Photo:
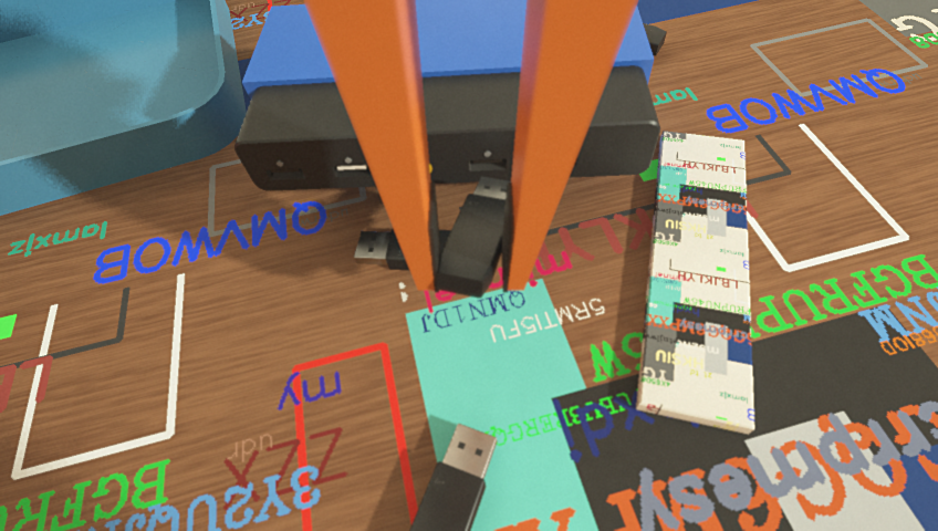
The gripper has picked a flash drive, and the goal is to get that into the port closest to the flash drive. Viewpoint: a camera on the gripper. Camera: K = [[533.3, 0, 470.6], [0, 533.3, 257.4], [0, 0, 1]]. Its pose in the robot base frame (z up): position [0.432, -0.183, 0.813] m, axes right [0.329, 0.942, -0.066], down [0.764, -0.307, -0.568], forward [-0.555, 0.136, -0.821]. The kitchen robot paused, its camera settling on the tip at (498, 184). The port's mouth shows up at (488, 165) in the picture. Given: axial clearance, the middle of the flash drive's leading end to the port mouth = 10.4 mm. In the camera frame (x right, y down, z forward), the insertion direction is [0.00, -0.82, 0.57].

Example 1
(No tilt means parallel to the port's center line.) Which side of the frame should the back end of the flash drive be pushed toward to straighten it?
Right
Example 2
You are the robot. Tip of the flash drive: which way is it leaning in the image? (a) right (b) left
a
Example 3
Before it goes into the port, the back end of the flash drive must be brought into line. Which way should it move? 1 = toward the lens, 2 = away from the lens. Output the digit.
2
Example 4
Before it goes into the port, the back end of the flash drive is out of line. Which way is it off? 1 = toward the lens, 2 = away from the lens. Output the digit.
1
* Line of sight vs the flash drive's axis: 35.3°
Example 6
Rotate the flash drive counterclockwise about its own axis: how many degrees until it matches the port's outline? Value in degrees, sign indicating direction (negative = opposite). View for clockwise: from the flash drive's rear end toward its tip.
3.8
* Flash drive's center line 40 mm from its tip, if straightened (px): (502, 292)
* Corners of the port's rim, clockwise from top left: (468, 160), (506, 158), (506, 169), (469, 171)
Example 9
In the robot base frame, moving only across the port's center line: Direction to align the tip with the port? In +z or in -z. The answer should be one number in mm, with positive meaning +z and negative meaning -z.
-1.4
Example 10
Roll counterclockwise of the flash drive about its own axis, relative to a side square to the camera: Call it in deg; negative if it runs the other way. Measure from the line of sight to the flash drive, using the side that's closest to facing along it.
14.1
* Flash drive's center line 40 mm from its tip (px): (466, 267)
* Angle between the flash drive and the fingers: 75.5°
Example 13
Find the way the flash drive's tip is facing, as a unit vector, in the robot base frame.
[-0.81, 0.53, -0.25]
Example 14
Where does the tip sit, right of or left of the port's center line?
Right
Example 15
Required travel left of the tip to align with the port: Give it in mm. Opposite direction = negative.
3.3
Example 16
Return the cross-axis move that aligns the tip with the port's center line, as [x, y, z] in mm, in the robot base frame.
[-1.1, -3.1, -1.4]
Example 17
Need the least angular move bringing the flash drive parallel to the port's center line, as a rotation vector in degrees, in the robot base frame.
[5, 14, 14]
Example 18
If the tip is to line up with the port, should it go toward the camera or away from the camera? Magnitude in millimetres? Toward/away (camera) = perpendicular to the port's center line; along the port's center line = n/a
Away, 1.5 mm
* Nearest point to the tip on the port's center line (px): (488, 188)
